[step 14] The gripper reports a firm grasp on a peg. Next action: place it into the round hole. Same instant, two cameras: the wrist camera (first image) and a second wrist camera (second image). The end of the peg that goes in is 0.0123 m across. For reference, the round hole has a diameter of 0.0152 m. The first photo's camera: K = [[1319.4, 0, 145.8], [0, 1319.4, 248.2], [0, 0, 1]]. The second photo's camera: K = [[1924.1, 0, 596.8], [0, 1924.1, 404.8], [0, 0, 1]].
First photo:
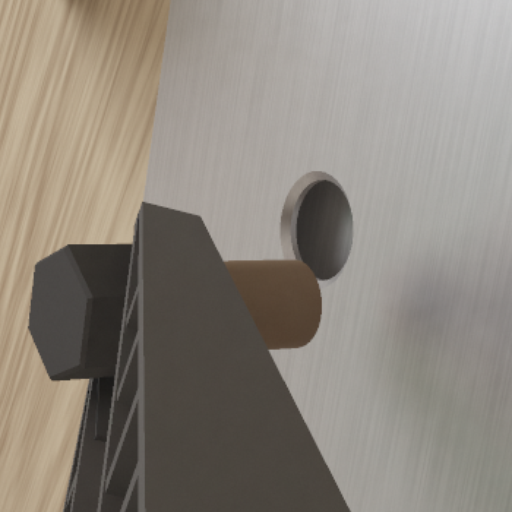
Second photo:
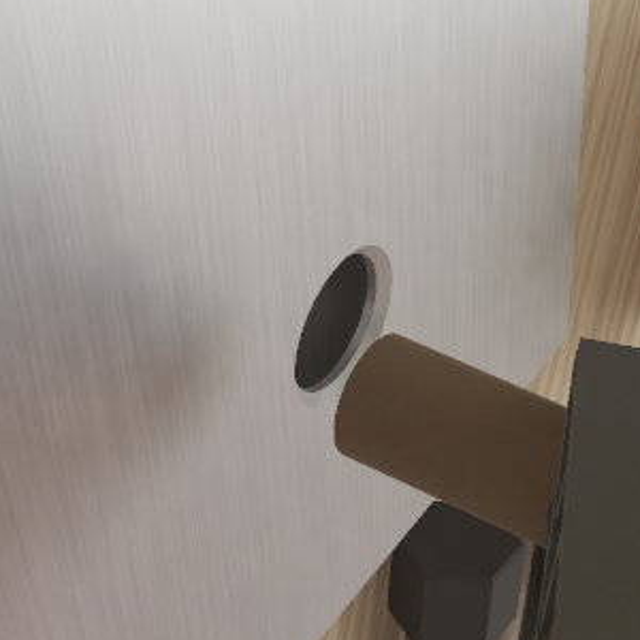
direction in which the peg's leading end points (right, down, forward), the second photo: [-0.87, -0.38, 0.31]
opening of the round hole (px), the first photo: (315, 230)
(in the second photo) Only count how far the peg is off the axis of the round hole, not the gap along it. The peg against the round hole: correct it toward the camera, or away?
away
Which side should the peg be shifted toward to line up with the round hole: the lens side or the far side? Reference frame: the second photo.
the far side
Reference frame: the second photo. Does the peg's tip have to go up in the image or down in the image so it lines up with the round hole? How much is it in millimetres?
up, 5 mm
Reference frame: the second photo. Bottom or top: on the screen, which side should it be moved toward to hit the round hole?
top
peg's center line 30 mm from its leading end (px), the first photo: (105, 311)
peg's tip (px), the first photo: (294, 303)
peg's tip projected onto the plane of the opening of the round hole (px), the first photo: (359, 302)
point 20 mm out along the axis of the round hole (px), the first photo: (203, 228)
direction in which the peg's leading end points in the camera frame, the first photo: [0.86, -0.01, 0.52]
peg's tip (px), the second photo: (371, 394)
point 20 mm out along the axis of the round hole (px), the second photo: (515, 401)
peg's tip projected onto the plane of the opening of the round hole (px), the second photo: (267, 348)
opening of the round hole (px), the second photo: (344, 327)
